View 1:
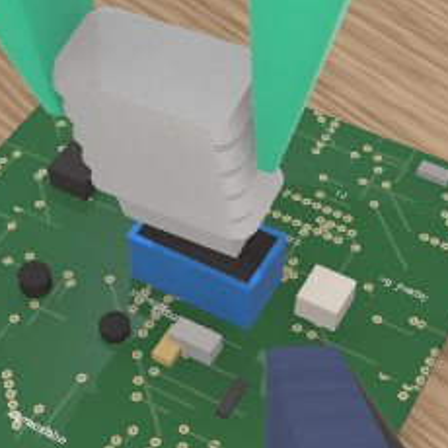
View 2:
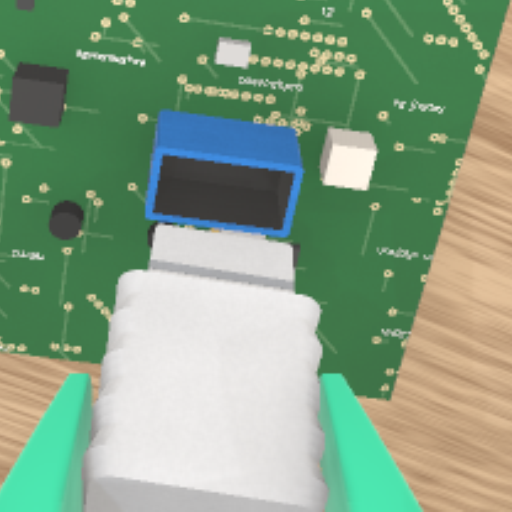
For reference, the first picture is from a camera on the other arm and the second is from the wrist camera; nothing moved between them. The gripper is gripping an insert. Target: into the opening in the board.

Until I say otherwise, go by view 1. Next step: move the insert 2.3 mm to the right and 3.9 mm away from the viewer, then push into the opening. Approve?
Not yet. Tilt the insert's back end 8° to the right and 8° away from the viewer, pivoting on its leading end. Then make that move, and guide it straight in.
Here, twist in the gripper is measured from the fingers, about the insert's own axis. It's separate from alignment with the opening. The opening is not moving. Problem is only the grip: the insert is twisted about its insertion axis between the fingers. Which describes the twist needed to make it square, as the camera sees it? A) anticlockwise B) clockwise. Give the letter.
A
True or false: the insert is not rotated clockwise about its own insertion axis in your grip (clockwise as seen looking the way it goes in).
False
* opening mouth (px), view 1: (207, 235)
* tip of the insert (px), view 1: (195, 212)
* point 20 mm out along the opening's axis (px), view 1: (207, 164)
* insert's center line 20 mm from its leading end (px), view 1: (178, 148)
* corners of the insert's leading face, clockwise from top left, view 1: (156, 170), (263, 208), (235, 258), (128, 216)
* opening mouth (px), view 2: (223, 193)
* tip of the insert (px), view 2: (220, 256)
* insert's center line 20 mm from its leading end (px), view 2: (211, 364)
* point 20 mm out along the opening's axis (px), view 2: (225, 270)
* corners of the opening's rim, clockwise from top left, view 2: (162, 154), (295, 172), (282, 230), (152, 213)
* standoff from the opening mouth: 11.4 mm
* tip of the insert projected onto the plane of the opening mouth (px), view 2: (218, 213)
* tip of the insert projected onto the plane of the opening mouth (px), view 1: (195, 251)
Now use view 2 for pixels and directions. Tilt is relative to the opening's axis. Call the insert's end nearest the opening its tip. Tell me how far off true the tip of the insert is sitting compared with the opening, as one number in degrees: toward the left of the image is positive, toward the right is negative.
-5°
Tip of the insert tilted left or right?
Right
